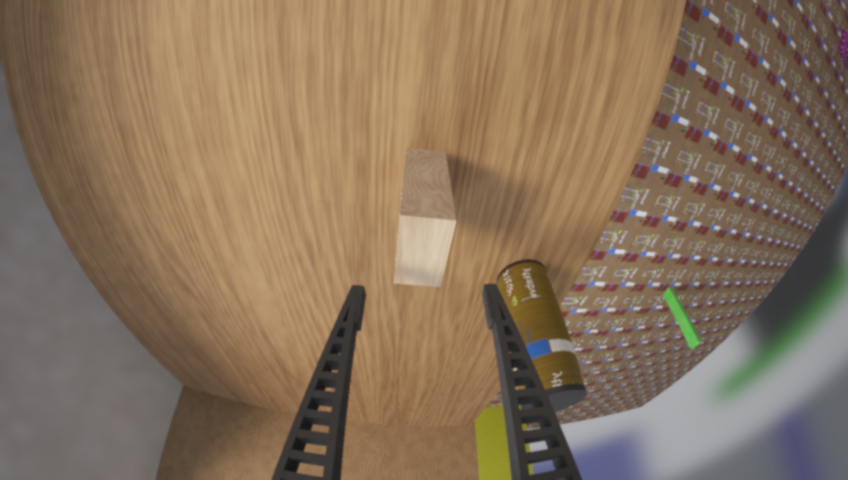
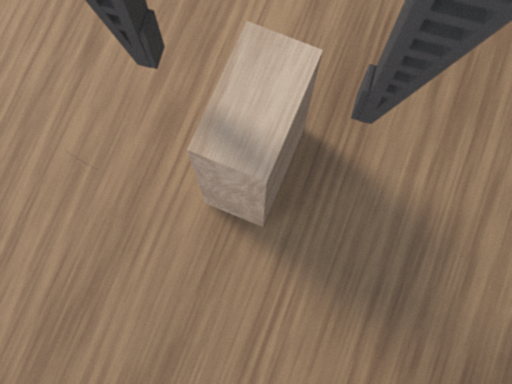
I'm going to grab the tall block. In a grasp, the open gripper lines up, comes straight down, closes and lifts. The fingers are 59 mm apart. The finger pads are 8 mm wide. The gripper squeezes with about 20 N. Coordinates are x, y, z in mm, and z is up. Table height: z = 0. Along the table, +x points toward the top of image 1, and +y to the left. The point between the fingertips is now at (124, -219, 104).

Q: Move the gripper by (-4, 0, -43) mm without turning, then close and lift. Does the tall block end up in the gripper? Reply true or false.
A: true

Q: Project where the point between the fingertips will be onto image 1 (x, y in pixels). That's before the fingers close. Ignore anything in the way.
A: (424, 240)

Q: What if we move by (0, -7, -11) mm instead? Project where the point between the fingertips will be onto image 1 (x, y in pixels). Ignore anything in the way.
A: (437, 273)

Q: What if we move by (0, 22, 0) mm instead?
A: (380, 289)
